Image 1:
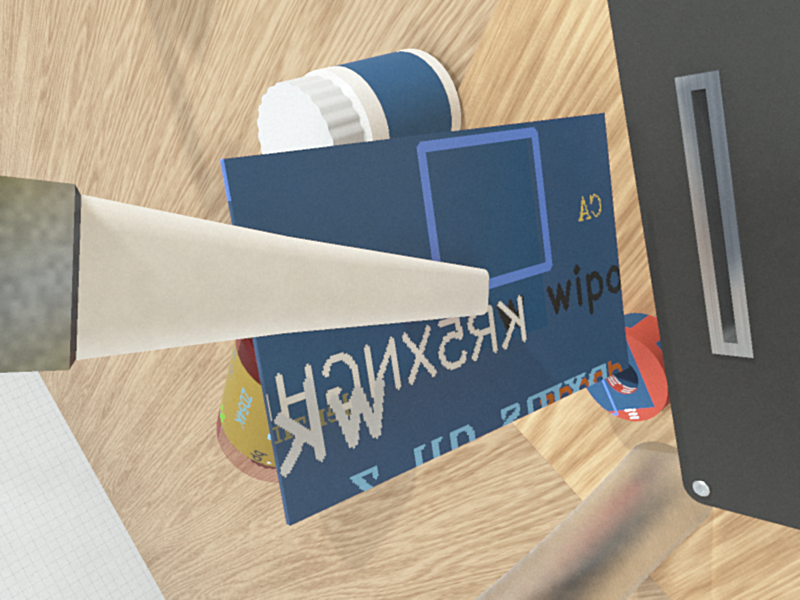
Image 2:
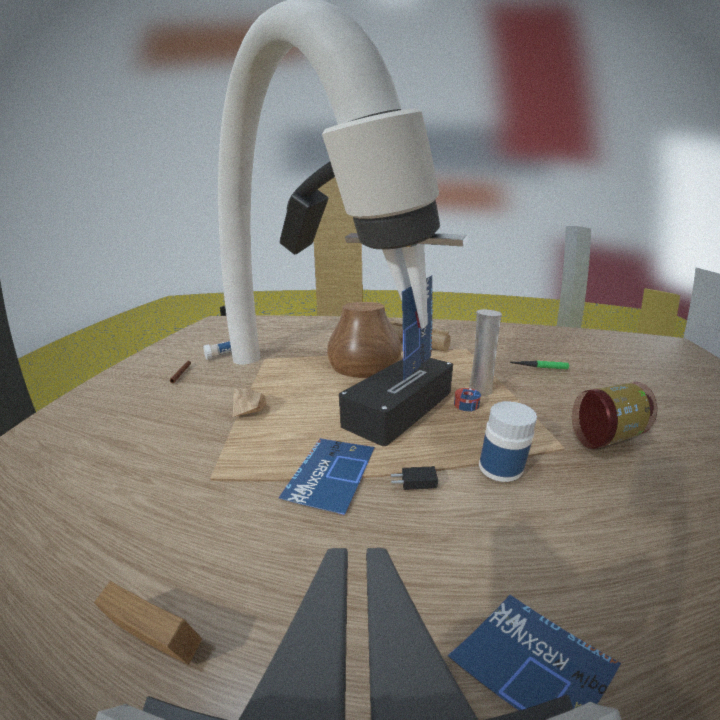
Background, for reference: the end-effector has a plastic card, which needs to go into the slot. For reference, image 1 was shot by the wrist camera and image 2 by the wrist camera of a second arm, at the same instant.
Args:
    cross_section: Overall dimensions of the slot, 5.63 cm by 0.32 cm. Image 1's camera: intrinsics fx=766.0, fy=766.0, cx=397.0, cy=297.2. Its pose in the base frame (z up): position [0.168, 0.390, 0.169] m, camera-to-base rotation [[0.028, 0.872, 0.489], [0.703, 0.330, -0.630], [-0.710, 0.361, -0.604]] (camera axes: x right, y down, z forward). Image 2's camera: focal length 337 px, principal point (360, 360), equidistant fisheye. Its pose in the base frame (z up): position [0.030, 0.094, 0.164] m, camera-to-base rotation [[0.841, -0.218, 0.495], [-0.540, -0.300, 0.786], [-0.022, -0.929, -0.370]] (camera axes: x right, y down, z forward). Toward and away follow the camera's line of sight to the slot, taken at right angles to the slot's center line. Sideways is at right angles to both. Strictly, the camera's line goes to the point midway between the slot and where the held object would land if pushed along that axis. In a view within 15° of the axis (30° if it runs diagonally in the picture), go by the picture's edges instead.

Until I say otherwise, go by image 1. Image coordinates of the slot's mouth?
(715, 222)
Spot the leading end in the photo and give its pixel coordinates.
(616, 243)
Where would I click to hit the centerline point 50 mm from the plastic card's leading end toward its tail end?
(441, 295)
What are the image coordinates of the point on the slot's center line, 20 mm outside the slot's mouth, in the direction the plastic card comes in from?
(668, 252)
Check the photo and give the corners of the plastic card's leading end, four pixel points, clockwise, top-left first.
(602, 119), (606, 119), (629, 361), (625, 360)
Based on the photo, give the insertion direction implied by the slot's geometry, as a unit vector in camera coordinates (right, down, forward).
[0.71, -0.36, 0.60]
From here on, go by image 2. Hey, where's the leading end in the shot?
(418, 367)
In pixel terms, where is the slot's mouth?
(408, 381)
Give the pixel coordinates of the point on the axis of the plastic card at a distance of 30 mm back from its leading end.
(418, 339)
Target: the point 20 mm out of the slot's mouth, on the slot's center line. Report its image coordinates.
(408, 362)
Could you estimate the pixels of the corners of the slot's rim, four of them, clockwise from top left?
(391, 390), (420, 371), (423, 372), (393, 391)
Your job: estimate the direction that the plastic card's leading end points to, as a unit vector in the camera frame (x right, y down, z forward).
[0.08, 0.86, 0.50]
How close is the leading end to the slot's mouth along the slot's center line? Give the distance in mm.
18.8 mm
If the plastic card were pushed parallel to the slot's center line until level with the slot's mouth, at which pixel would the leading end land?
(417, 384)
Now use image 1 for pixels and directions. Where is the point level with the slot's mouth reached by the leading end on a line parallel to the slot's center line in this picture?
(661, 216)
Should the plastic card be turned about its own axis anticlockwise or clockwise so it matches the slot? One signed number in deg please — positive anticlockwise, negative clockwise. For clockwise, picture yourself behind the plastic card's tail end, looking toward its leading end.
-1
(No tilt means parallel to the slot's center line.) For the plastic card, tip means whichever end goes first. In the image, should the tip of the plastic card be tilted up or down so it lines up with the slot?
up
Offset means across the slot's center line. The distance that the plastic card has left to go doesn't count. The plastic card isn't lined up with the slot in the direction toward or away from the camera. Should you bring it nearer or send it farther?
Nearer
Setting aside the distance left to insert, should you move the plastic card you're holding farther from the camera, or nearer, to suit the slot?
Nearer
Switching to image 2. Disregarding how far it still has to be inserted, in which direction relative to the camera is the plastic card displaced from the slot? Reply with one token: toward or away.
toward
